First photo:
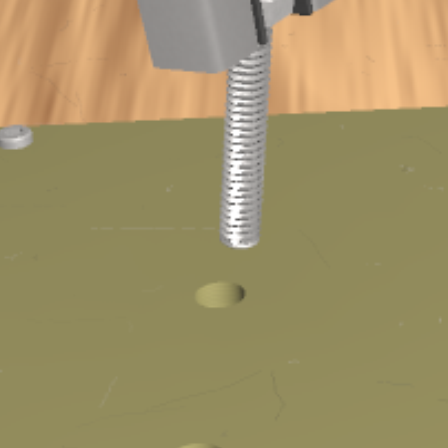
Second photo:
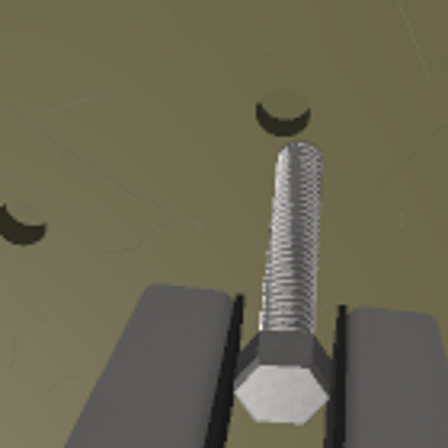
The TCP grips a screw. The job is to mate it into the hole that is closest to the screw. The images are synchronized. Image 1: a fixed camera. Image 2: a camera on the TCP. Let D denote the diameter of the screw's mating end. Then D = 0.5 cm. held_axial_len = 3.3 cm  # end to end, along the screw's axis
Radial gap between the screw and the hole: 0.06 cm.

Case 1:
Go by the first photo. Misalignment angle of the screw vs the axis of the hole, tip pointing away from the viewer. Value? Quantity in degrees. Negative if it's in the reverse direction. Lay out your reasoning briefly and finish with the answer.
Tip at (239,238)
20 mm back along its center line: (247,89)
If it were straight, that would be at (226,84)
The difference has a component of 5.2 px toward the viewer
At about 3.56 px/mm, that's 5.2 / 3.56 = 1.5 mm
Its back end leans asin(1.5 / 20) = 4° that way, so its tip points away from the viewer
Answer: 4
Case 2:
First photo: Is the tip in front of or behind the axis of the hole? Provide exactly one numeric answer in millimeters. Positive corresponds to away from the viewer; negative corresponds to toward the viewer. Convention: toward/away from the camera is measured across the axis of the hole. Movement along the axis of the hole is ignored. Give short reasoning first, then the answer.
The first photo: tip at (239,238), hole at (219,294)
The second photo: tip at (300,157), hole at (283,113)
Let g be the gap along the axis, d the offset away from the first photo's camera, and s the offset to the right in the first photo
s ≈ 2.9 mm
In the first photo it looks 6.4 mm out along the axis: 0.87 g + 0.49 d = 6.4
In the second photo it looks 4.5 mm out along the axis: 0.45 g - 0.57 d + 0.68 s = 4.5
Solving: g = 6.8 mm, d = 1.0 mm
Answer: 1.0
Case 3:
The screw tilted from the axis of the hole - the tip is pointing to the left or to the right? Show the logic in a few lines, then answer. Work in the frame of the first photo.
Tip at (239,238)
20 mm back along its center line: (247,89)
If it were straight, that would be at (226,84)
The difference has a component of 20.8 px to the right
At about 8.79 px/mm, that's 20.8 / 8.79 = 2.4 mm
Its back end leans asin(2.4 / 20) = 7° that way, so its tip points to the left
Answer: left
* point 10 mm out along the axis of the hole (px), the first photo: (213,221)
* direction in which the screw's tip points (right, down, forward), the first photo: [-0.02, 0.84, 0.55]
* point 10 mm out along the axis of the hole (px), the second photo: (277,155)
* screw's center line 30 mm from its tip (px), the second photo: (284,365)
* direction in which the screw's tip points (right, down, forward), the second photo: [0.02, -0.53, 0.85]
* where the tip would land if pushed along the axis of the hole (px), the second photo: (303,128)
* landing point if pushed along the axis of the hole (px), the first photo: (243,289)
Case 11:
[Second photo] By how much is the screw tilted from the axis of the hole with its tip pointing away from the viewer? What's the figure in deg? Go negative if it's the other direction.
-8
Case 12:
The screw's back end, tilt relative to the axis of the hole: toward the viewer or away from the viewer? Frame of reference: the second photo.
away
